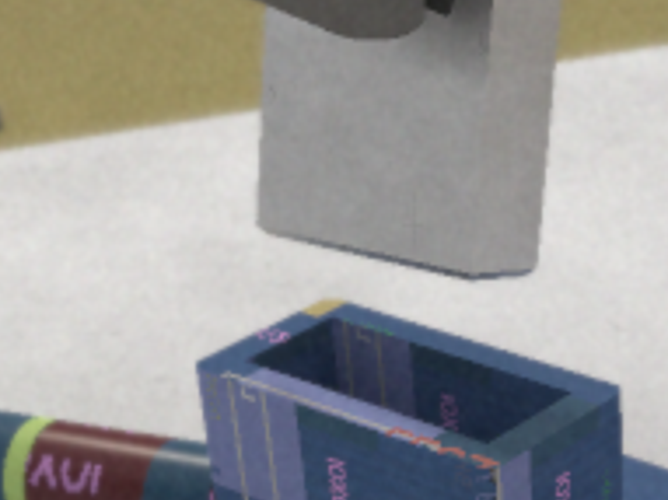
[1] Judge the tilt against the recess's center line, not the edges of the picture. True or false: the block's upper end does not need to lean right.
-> true
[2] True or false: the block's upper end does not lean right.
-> false
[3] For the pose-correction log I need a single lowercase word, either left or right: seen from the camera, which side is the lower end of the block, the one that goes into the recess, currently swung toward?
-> left
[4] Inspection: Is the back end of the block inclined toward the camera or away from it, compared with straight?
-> The back end is inclined 14° away from the camera.
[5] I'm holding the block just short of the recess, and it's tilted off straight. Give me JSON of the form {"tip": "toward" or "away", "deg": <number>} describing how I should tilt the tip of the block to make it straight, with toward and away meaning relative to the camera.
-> {"tip": "away", "deg": 14}
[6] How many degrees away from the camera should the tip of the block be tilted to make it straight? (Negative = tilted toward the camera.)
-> 14°
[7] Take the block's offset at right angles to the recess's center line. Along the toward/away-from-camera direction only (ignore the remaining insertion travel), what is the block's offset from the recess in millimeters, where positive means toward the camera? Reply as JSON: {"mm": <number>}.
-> {"mm": -2.1}
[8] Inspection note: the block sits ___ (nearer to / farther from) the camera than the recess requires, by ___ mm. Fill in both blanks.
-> Farther from, 2.1 mm
